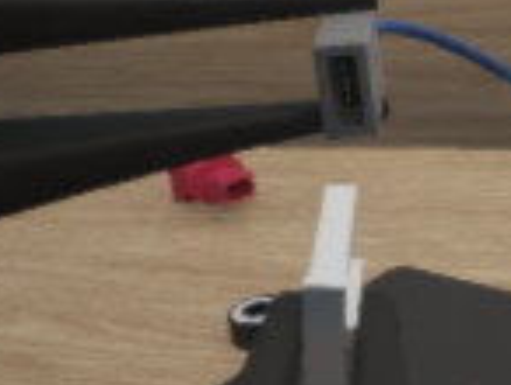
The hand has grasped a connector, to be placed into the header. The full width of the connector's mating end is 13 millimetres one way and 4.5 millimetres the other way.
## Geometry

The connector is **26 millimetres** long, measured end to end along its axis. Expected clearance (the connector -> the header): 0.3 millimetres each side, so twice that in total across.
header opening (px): (345,91)
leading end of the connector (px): (340,224)
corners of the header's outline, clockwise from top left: (326,56), (355,53), (364,126), (336,128)
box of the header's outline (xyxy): [326, 53, 364, 128]
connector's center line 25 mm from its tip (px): (325,332)
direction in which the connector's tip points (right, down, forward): [0.00, -0.32, 0.95]
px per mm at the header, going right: 5.8
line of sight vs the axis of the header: 22°
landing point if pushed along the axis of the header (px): (353,144)
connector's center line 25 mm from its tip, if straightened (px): (322,331)
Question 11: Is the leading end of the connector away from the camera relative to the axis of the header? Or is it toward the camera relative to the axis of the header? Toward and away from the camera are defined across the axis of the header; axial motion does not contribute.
away
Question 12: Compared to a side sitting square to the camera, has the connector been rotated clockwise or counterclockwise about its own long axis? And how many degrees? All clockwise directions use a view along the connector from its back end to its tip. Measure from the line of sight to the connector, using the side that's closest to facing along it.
counterclockwise, 7°
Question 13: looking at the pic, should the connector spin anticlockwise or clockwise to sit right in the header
anticlockwise
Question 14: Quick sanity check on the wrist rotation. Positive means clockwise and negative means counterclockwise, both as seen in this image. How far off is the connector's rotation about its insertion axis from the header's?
8°
